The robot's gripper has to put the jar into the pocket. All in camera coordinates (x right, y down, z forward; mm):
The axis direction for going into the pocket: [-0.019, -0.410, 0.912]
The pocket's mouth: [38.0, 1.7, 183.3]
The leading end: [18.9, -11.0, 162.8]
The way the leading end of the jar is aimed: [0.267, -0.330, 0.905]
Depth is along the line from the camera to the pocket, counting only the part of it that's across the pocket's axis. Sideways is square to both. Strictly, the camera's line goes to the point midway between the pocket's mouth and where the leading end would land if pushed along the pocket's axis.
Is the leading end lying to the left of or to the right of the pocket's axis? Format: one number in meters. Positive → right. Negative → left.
-0.0090

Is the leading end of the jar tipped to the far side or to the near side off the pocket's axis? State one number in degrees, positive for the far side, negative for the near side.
+10.9

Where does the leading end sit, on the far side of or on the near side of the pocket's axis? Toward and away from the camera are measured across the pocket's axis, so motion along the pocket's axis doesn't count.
near side

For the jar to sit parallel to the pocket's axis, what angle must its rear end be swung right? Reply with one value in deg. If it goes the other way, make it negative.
+13.2
